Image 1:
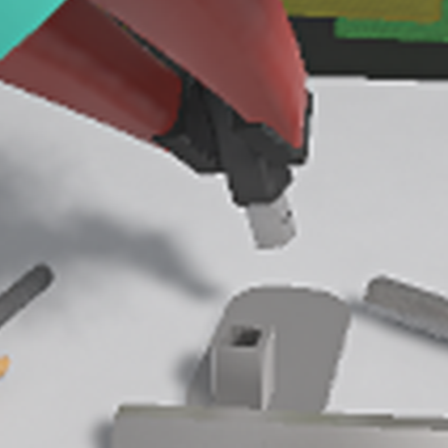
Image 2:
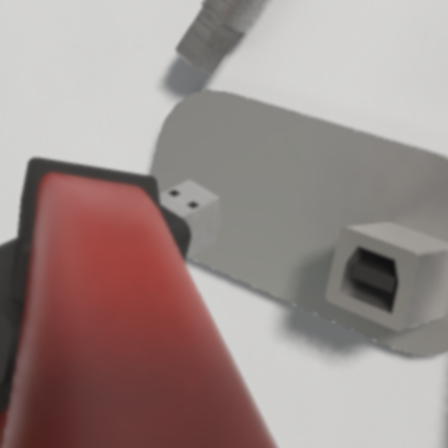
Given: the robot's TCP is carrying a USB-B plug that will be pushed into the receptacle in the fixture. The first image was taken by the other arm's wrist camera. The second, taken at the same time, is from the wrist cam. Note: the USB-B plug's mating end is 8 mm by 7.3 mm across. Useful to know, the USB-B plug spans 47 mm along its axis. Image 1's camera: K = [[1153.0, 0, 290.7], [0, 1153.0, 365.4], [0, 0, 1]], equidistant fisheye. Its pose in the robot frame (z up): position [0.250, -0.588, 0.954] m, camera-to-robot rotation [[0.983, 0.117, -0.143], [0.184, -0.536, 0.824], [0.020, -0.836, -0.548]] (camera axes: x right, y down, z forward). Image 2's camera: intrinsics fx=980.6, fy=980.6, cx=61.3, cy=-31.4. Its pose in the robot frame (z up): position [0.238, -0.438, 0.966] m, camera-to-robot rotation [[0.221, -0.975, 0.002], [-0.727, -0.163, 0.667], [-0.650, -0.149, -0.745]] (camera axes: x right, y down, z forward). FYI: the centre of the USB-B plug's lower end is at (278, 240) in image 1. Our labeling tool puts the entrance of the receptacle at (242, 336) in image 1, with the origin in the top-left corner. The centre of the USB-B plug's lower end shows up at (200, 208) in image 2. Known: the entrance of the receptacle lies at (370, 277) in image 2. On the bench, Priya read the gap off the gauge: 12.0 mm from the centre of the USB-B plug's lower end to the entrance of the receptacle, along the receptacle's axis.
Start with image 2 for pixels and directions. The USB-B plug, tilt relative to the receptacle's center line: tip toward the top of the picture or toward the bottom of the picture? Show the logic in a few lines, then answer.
Tip at (200, 208)
30 mm back along its center line: (68, 278)
If it were straight, that would be at (73, 216)
The difference has a component of 61.1 px toward the bottom of the picture
At about 8.03 px/mm, that's 61.1 / 8.03 = 7.6 mm
Its tail end leans asin(7.6 / 30) = 15° that way, so its tip points toward the top of the picture
=> up

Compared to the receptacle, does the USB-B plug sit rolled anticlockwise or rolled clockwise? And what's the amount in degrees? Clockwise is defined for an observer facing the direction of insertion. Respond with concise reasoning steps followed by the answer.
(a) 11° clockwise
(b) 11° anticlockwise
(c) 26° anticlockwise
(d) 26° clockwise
Across its tip, its midline runs from (179, 195) to (221, 221)
Matched to the receptacle, that would run from (178, 200) to (222, 217)
So it's rolled about 11° clockwise
=> a

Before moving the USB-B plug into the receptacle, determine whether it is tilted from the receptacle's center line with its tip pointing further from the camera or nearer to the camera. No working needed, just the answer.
nearer

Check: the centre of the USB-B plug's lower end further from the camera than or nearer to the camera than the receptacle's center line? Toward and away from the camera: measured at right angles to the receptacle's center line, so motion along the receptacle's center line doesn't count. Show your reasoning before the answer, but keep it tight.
Image 2: tip at (200, 208), receptacle at (370, 277)
Image 1: tip at (278, 240), receptacle at (242, 336)
Let g be the gap along the axis, d the offset away from image 2's camera, and s the offset downward in image 2
s ≈ -12.7 mm
In image 2 it looks 21.5 mm out along the axis: 0.41 g + 0.91 d + 0.09 s = 21.5
In image 1 it looks 21.7 mm out along the axis: 0.85 g + 0.51 d - 0.12 s = 21.7
Solving: g = 12.1 mm, d = 19.4 mm
=> further

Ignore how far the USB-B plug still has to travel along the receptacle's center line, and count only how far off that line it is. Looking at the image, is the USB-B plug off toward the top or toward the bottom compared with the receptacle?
It's off toward the top of the image.

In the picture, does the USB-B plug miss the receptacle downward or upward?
It misses upward in the picture.

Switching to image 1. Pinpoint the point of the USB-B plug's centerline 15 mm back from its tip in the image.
(260, 181)

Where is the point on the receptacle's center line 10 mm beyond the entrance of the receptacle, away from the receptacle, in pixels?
(242, 296)

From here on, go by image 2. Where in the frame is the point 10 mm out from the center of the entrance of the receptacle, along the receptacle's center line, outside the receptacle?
(340, 284)

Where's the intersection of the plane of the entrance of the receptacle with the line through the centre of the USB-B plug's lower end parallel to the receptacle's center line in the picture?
(240, 206)

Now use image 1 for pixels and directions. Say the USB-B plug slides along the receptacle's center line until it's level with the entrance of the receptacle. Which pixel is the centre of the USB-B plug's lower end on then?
(277, 286)
